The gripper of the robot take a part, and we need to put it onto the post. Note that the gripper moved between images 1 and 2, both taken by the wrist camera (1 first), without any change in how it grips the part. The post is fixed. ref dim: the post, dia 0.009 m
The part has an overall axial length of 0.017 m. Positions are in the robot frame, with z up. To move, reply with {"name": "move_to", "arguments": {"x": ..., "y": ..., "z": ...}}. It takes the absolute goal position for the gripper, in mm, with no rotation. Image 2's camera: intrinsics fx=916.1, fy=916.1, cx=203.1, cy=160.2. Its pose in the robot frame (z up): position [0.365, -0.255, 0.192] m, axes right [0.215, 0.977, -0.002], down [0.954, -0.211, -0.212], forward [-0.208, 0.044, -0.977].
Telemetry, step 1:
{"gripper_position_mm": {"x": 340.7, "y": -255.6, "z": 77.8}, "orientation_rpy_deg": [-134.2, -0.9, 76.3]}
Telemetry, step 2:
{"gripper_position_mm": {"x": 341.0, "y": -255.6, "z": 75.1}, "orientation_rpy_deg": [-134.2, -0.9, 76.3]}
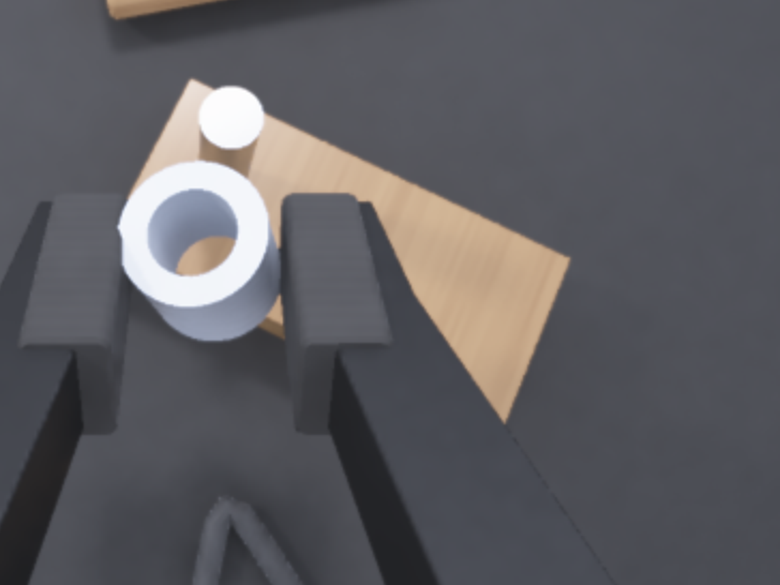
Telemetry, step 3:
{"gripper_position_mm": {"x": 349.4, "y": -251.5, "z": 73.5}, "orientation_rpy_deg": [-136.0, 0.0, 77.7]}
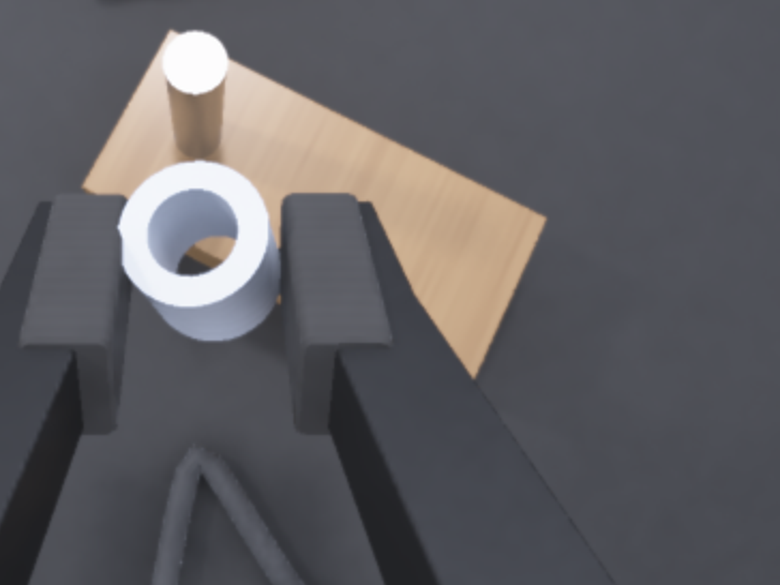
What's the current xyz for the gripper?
{"x": 349.4, "y": -251.5, "z": 73.5}

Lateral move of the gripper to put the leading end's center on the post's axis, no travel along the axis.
{"name": "move_to", "arguments": {"x": 319.0, "y": -247.8, "z": 73.5}}

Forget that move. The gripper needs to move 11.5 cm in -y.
{"name": "move_to", "arguments": {"x": 349.4, "y": -366.5, "z": 73.5}}
